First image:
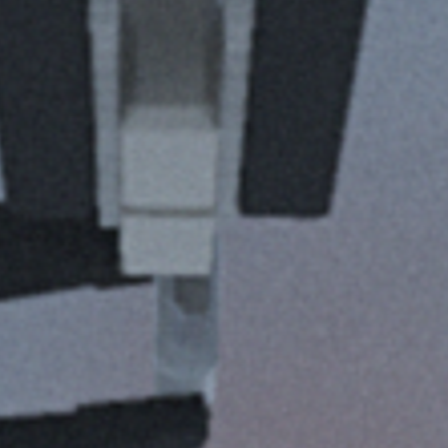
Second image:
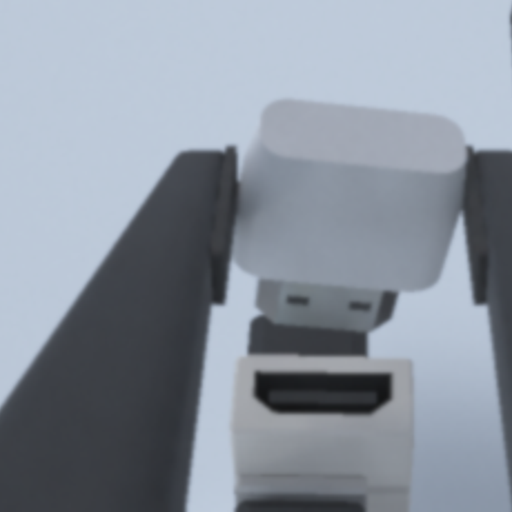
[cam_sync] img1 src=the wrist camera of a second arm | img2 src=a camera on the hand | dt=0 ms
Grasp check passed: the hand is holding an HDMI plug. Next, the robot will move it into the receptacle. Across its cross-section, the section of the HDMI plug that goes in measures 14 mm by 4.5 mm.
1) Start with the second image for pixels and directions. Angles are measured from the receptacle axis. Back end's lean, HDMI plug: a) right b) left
a

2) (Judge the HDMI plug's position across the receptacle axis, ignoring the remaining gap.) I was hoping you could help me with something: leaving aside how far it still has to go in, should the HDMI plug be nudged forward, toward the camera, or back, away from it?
forward

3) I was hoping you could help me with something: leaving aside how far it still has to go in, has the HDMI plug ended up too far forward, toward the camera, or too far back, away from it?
back
